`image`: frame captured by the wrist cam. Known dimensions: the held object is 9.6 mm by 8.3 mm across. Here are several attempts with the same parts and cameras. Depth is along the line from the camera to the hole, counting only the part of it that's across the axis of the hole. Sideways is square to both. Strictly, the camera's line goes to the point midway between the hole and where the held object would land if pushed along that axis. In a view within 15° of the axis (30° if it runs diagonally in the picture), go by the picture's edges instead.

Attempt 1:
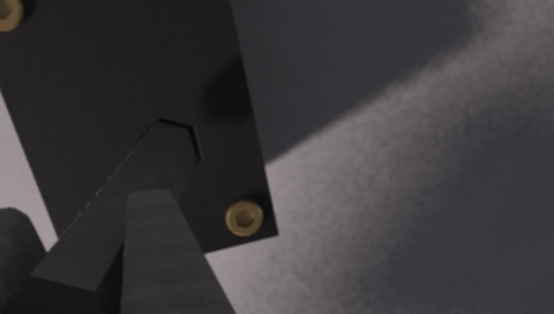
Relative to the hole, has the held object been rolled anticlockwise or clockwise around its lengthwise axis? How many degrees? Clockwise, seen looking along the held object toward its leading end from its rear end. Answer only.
Anticlockwise, 3 degrees

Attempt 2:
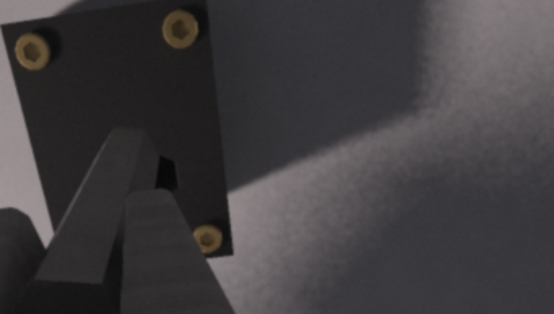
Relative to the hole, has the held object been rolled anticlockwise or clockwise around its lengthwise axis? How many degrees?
Anticlockwise, 18 degrees

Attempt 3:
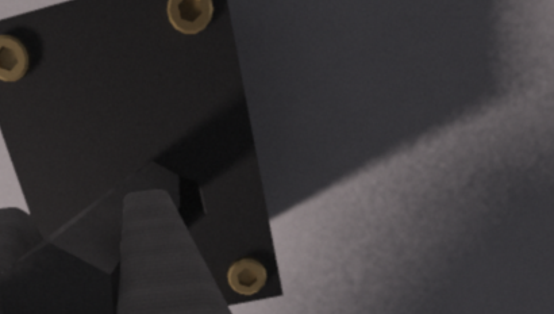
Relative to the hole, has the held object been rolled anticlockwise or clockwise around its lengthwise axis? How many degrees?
Clockwise, 11 degrees

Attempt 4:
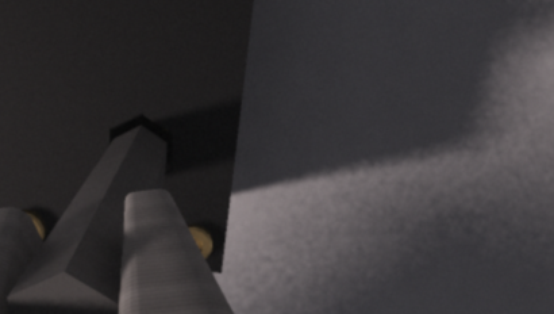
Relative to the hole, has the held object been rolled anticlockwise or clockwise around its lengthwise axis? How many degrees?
0 degrees

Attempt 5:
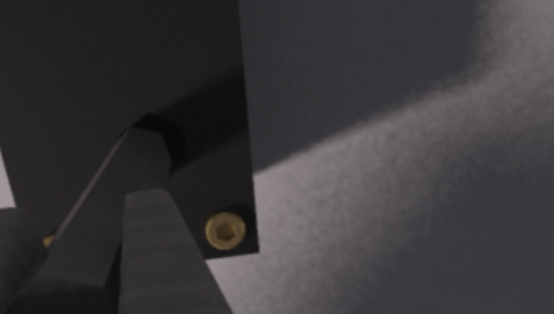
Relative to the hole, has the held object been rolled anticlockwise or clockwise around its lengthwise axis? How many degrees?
Anticlockwise, 11 degrees

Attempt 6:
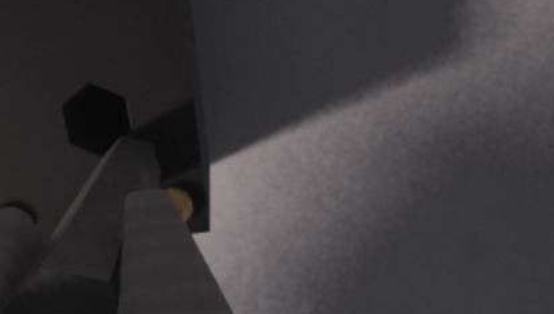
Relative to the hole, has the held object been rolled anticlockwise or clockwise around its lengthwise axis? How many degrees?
Anticlockwise, 9 degrees

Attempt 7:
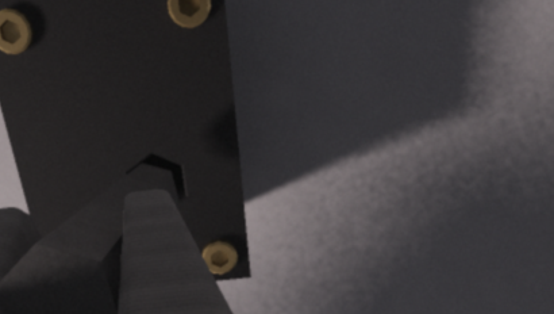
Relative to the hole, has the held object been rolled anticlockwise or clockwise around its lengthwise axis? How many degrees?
Anticlockwise, 8 degrees
